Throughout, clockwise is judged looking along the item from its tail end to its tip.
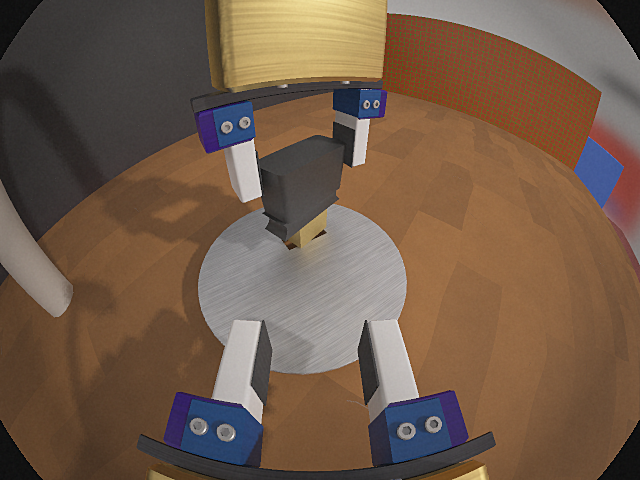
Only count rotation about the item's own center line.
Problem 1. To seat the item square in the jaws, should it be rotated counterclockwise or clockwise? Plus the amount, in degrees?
Clockwise, 18 degrees
